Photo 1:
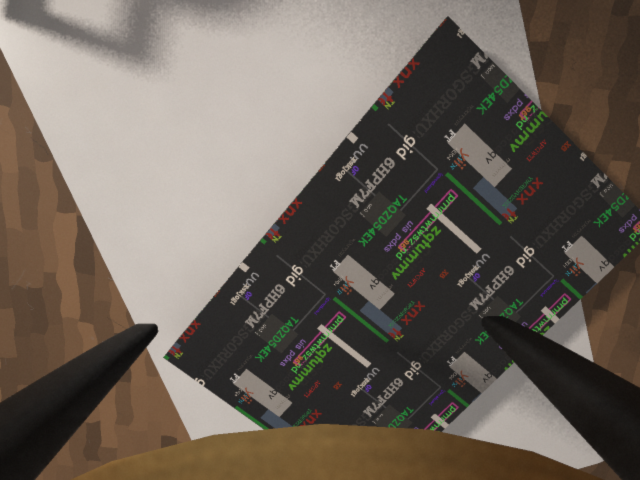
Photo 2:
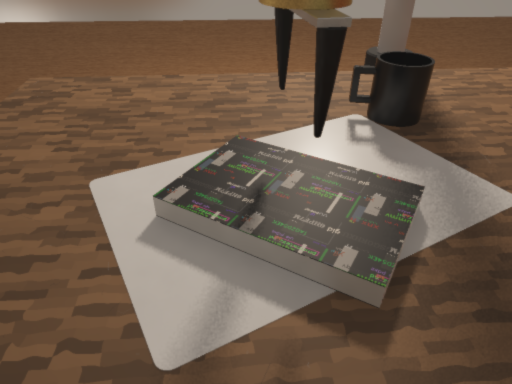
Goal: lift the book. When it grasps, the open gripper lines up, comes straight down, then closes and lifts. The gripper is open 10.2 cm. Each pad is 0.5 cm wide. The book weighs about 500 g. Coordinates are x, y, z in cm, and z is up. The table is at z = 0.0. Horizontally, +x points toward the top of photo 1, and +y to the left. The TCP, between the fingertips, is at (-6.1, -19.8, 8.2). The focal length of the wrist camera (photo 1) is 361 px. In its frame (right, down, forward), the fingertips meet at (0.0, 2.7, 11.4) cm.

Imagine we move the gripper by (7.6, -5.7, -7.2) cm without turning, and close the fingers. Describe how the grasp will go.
It slips out as the fingers close.

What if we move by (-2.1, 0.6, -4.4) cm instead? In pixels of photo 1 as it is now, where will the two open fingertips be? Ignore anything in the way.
(192, 329) and (420, 324)

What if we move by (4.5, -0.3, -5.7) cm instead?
(209, 178) and (439, 173)

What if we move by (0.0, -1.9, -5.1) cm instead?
(249, 278) and (473, 273)

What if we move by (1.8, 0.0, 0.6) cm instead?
(143, 278) and (495, 270)
